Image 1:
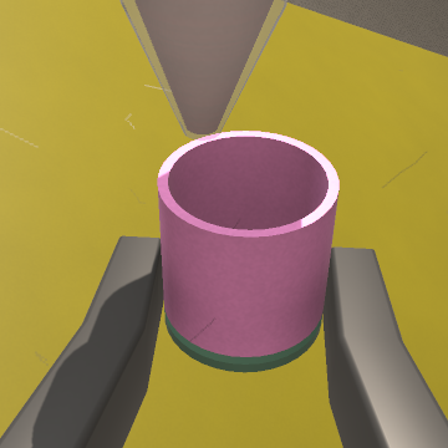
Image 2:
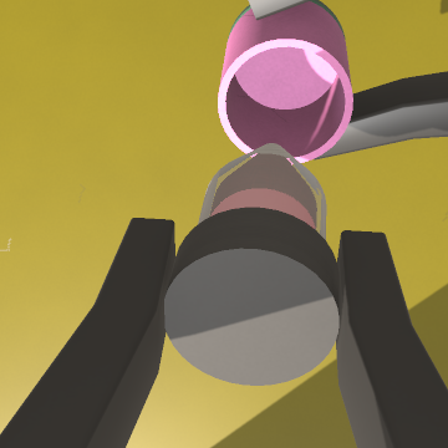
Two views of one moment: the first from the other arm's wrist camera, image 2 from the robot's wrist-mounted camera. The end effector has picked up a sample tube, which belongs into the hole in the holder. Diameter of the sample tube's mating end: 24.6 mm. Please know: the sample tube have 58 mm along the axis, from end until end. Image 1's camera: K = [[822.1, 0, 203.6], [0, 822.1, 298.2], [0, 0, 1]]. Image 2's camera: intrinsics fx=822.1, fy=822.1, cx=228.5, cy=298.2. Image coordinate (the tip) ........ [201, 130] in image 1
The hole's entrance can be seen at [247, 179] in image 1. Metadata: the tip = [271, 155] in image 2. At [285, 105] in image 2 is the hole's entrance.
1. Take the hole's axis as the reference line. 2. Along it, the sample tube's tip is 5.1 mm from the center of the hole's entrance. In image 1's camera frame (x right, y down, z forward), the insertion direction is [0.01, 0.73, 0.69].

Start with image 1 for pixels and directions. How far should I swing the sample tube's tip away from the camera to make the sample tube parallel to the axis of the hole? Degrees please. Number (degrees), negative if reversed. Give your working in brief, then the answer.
Tip at [201, 130]
10 mm back along its center line: [202, 74]
If it were straight, that would be at [201, 75]
The difference has a component of 1.2 px farther from the camera
At about 3.12 px/mm, that's 1.2 / 3.12 = 0.4 mm
Its back end leans asin(0.4 / 10) = 2° that way, so its tip points closer to the camera
=> 2

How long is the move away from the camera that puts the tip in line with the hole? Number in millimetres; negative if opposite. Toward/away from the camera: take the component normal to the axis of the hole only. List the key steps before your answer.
Image 1: tip at [201, 130], hole at [247, 179]
Image 2: tip at [271, 155], hole at [285, 105]
Let g be the gap along the axis, d the offset away from image 1's camera, and s the offset to the right in image 1
s ≈ -7.7 mm
In image 1 it looks 7.8 mm out along the axis: 0.82 g + 0.58 d + 0.02 s = 7.8
In image 2 it looks -2.7 mm across the axis (right is positive): -0.91 d - 0.42 s = -2.7
Solving: g = 5.1 mm, d = 6.5 mm
=> -6.5
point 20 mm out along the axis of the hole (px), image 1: [252, 67]
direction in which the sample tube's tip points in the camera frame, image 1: [-0.01, 0.75, 0.66]
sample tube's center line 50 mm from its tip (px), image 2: [253, 292]
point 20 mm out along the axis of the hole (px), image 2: [284, 148]
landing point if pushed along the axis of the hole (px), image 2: [272, 144]
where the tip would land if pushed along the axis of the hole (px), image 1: [202, 156]

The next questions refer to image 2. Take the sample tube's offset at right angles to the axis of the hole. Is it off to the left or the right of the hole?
left

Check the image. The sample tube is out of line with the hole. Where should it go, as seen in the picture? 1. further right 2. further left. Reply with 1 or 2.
1

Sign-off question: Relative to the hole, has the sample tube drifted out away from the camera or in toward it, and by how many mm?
Out away from the camera, 9.7 mm
